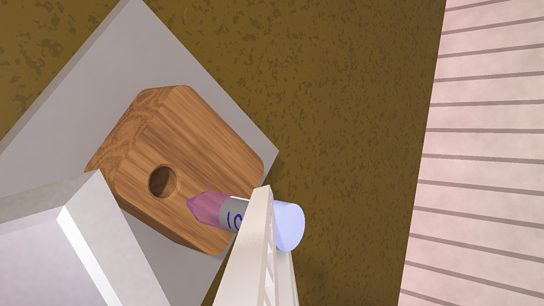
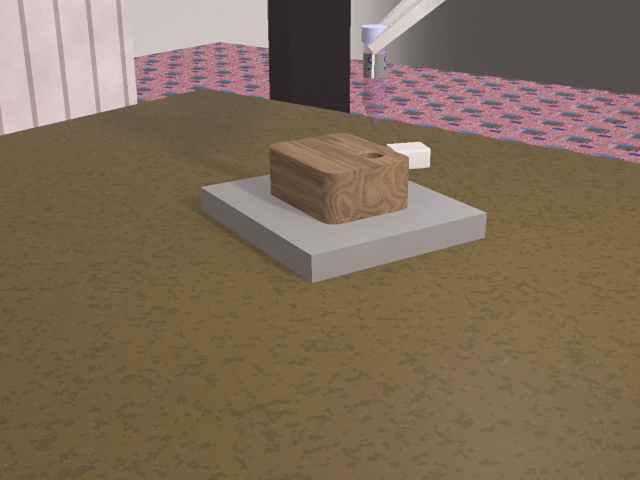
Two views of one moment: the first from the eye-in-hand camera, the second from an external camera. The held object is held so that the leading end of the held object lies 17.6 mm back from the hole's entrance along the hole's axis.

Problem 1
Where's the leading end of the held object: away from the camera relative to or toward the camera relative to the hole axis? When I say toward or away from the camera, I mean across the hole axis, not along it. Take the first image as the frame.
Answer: Away

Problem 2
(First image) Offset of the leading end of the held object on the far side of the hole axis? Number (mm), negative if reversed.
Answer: 2.8

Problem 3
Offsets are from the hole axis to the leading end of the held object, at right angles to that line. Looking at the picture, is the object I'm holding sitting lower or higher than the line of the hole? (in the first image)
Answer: lower

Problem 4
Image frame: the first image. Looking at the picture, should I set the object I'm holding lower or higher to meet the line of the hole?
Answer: higher
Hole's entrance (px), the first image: (165, 182)
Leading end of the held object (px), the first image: (189, 202)
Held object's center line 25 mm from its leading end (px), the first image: (227, 212)
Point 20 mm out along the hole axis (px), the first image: (190, 187)
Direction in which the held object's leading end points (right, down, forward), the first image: [-0.74, -0.06, 0.67]
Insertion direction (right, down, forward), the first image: [-0.73, -0.05, 0.68]
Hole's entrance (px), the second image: (371, 153)
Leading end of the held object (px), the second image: (373, 122)
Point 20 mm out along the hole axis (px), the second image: (371, 121)
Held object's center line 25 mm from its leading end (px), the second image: (374, 81)
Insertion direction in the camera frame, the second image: [0.00, 0.93, 0.37]
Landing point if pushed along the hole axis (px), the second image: (373, 150)
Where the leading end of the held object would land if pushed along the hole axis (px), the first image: (166, 197)

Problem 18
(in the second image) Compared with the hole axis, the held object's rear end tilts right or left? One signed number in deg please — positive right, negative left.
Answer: 0
